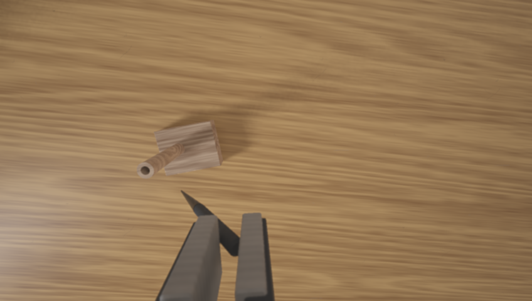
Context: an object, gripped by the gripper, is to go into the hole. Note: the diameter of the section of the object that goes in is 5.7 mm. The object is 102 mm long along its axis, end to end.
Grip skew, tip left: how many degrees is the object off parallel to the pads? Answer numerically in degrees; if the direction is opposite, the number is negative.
27

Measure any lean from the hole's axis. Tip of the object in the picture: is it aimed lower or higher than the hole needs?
lower

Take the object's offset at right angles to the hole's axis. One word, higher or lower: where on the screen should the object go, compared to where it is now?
higher

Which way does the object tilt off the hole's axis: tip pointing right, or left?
Left

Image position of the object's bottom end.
[181, 190]

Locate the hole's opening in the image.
[145, 170]

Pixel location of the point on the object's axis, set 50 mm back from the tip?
[198, 208]

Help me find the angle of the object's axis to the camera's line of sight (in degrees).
15°

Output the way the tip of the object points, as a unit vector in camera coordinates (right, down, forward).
[-0.49, -0.03, 0.87]

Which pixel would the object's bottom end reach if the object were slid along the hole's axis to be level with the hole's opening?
[182, 190]
